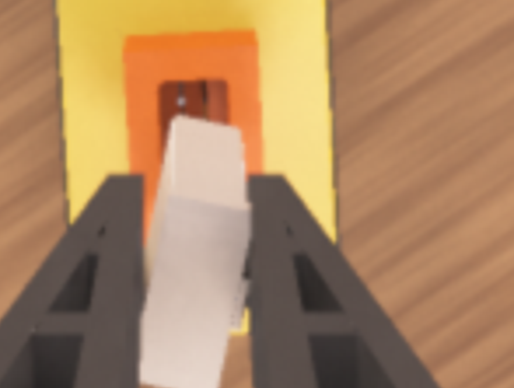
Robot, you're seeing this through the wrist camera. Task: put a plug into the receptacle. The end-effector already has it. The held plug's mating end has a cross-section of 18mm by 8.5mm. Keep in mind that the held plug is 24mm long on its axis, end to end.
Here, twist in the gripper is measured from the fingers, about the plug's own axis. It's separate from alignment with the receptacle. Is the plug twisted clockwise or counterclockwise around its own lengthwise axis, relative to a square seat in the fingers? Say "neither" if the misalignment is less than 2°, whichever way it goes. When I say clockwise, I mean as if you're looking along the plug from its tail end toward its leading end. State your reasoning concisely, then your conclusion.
Across its leading end, its midline runs from (158, 186) to (227, 200)
Square in the fingers, that would run from (157, 193) to (227, 193)
So it's rolled about 12° clockwise
So: Clockwise

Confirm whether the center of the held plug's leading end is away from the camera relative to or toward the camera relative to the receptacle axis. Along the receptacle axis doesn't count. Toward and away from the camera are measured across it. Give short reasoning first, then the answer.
Leading end at (192, 193), receptacle at (195, 151)
Gap along the axis ≈ 7.1 mm
Pushed straight in, it lands at (191, 166)
Its miss has a component of 14.4 px away from the camera
Scale that way ≈ 7.68 px/mm
Offset = 14.4 / 7.68 = 1.9 mm
So: Away

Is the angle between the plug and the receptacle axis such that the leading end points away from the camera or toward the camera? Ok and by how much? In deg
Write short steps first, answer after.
If it were straight, the plug would be seen about 27° from end-on
It's seen about 23° from end-on
Its tail end leans 27 - 23 = 4° toward the camera, so its leading end points away from the camera
So: Away, 4°

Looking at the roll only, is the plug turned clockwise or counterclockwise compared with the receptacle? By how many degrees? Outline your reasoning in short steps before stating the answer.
Across its leading end, its midline runs from (158, 186) to (227, 200)
Matched to the receptacle, that would run from (157, 195) to (227, 191)
So it's rolled about 15° clockwise
So: Clockwise, 15°
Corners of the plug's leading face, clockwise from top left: (174, 113), (242, 128), (211, 273), (143, 258)
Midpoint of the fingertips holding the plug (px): (195, 230)
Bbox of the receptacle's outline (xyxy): [155, 77, 235, 225]
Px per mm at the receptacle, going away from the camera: 7.7
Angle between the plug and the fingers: 0°
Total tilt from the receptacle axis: 3°
